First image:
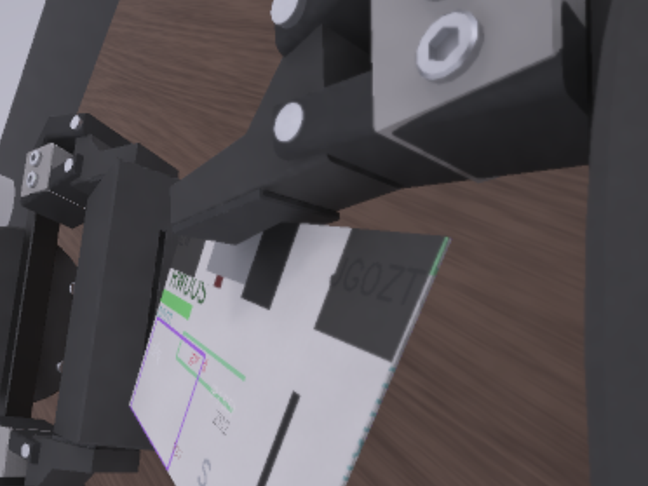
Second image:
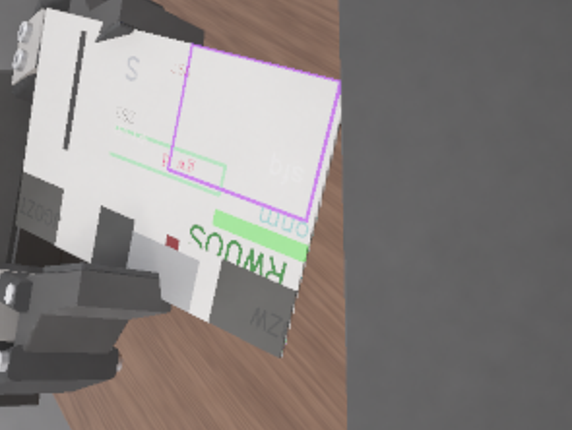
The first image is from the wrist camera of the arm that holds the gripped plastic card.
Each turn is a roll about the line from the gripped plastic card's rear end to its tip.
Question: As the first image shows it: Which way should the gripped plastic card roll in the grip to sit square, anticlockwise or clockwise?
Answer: anticlockwise
